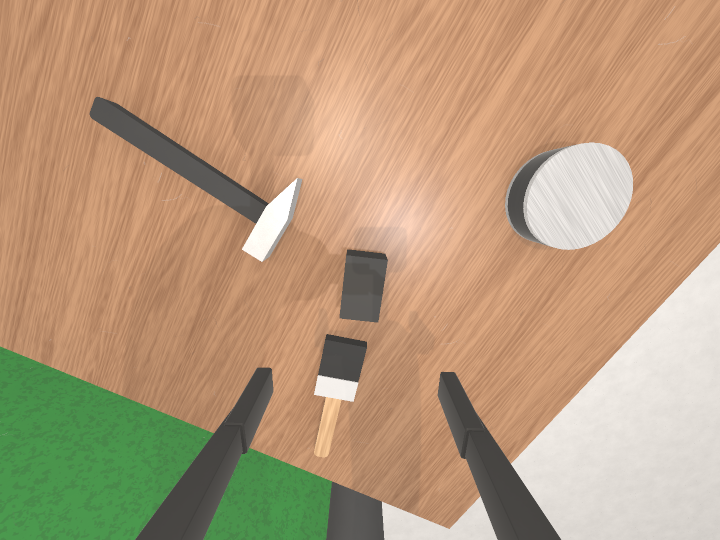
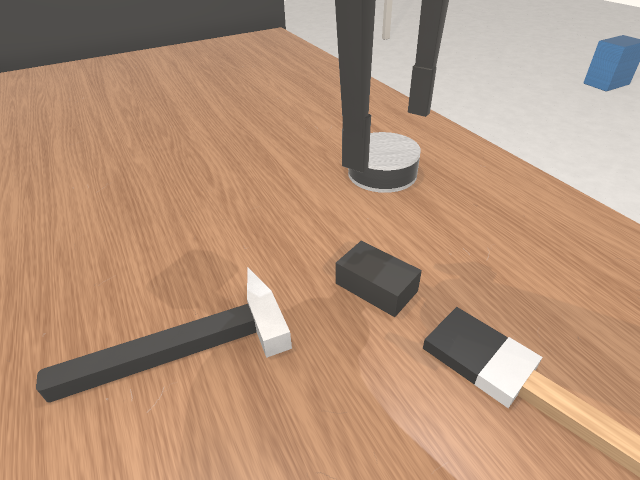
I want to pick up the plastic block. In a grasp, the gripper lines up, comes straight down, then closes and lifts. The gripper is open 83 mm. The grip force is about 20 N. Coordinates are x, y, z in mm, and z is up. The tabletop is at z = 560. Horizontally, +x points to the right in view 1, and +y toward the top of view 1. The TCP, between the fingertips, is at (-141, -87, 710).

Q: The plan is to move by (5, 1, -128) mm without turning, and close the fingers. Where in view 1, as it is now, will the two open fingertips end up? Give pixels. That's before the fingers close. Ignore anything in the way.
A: (319, 288) and (406, 291)

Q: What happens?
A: It's held firmly, and lifts cleanly.
